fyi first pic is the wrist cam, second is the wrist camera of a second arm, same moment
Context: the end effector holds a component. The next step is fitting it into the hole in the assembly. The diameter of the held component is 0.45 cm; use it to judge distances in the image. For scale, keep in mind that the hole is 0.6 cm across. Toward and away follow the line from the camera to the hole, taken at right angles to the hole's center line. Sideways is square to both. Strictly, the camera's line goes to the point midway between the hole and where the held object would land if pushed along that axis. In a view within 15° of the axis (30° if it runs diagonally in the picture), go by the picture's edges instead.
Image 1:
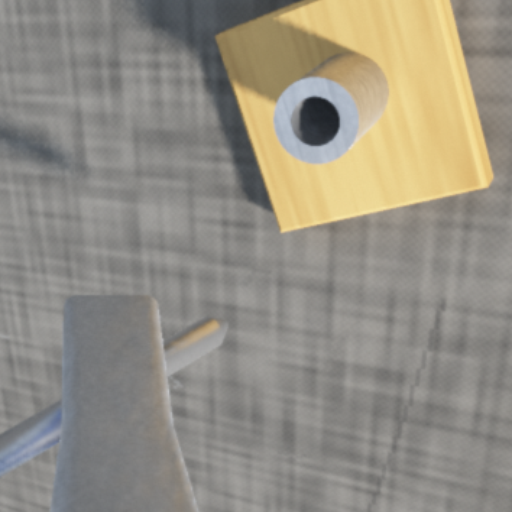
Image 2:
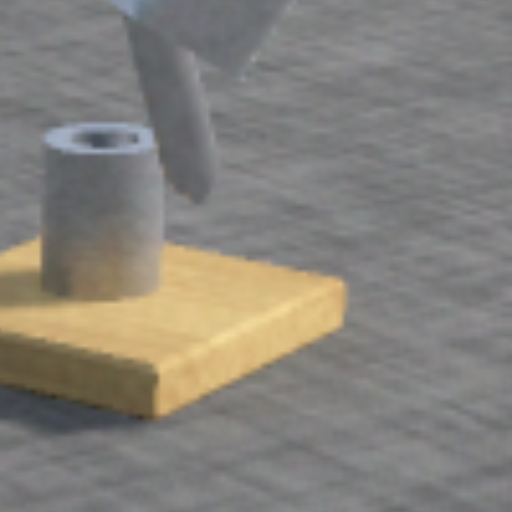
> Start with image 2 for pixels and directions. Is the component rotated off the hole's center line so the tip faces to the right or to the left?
Right
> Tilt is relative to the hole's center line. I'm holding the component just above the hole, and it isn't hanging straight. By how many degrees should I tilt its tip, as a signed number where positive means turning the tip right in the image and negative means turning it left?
-14°
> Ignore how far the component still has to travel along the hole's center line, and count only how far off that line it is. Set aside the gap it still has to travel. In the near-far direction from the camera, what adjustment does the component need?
Move it farther from the camera.
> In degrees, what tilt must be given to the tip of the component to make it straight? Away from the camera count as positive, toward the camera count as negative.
-14°
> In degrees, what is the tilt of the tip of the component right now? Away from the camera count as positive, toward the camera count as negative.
+14°
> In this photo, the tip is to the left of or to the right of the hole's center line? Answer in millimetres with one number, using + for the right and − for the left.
+8
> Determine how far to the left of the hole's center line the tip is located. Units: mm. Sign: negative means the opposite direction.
-8
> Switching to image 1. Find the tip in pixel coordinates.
(224,323)
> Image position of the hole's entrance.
(315,121)
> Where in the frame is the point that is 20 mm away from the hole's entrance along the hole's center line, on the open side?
(250,177)
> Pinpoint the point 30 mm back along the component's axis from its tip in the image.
(54,423)
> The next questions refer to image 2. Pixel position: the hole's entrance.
(104,138)
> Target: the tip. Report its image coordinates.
(199,199)
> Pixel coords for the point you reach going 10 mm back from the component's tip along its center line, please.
(171,87)
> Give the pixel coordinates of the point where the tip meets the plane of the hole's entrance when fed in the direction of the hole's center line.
(198,237)
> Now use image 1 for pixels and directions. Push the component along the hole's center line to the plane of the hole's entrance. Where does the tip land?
(233,314)
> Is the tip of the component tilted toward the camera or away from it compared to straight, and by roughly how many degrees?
Toward the camera, 16°
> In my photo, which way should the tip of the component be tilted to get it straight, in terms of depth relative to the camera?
Away from the camera
